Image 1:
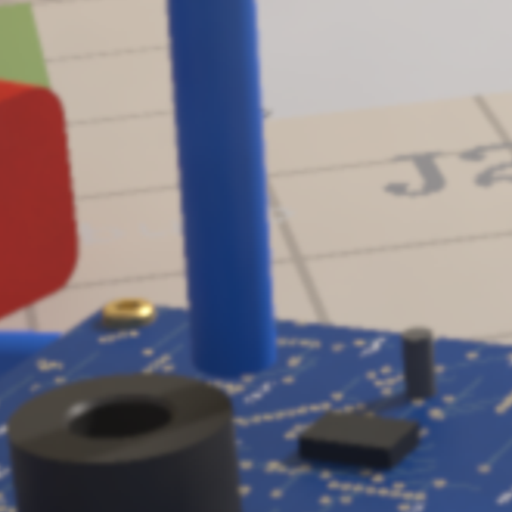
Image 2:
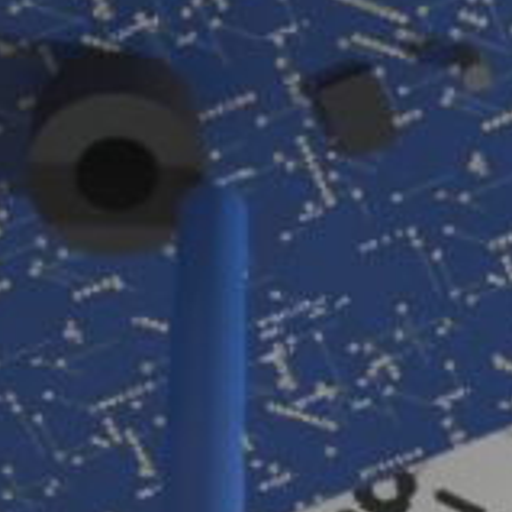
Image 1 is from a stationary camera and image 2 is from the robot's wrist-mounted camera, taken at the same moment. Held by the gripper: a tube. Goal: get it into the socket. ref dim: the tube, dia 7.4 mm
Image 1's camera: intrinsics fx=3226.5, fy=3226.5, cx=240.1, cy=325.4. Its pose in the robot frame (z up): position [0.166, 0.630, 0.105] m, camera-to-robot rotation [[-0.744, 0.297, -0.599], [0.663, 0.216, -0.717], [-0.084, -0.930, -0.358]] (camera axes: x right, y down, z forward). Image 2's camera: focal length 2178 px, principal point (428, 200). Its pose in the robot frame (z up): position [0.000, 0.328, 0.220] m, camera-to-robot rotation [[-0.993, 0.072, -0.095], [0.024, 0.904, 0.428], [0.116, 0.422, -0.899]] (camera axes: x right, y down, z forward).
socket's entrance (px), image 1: (119, 416)
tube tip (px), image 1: (233, 357)
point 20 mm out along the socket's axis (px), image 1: (96, 195)
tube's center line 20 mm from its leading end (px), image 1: (220, 146)
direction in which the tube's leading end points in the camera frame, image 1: [0.06, 0.89, 0.46]
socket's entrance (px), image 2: (116, 176)
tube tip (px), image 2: (212, 211)
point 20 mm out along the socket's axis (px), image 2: (113, 258)
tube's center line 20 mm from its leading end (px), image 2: (208, 314)
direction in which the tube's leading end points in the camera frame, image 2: [-0.07, -0.52, 0.85]
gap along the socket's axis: 3 mm
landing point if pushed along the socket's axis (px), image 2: (211, 200)
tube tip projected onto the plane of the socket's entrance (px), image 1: (236, 389)
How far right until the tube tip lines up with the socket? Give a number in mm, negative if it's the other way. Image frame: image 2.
-10
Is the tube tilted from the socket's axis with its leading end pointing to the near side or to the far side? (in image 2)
near side
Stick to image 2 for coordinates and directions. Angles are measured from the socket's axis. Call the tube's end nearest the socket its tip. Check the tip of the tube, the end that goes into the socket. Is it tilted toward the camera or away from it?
Toward the camera
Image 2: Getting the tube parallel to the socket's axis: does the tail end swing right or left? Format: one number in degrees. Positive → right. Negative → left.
2.7
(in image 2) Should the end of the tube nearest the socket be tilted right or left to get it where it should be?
left
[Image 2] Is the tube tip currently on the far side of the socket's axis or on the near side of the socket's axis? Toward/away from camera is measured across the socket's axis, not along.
far side
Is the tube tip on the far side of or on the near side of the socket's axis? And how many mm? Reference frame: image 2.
3 mm to the far side
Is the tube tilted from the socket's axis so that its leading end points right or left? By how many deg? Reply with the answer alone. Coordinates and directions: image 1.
1.3° left
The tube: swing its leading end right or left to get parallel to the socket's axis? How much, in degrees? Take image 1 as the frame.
1.3° right
